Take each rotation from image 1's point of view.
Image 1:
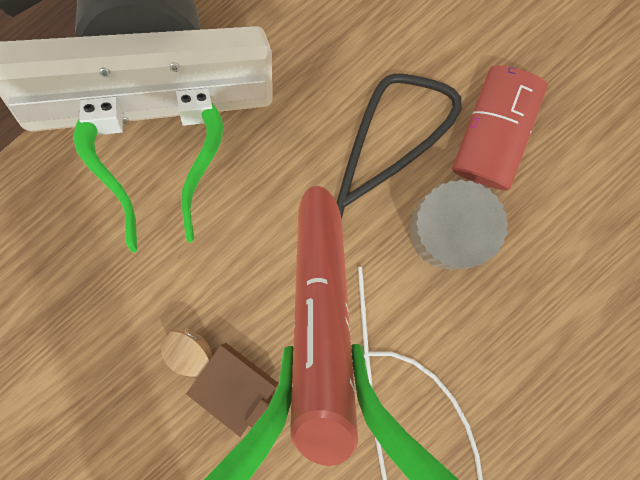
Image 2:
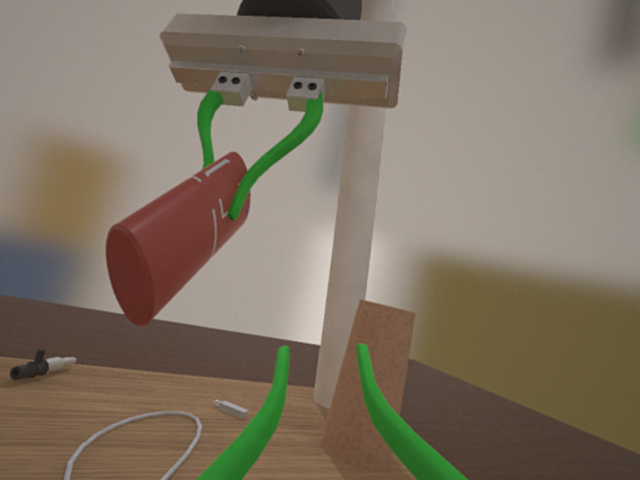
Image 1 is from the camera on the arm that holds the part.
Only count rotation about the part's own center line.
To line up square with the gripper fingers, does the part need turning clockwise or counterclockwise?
clockwise
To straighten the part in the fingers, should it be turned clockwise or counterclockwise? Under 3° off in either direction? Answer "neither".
clockwise
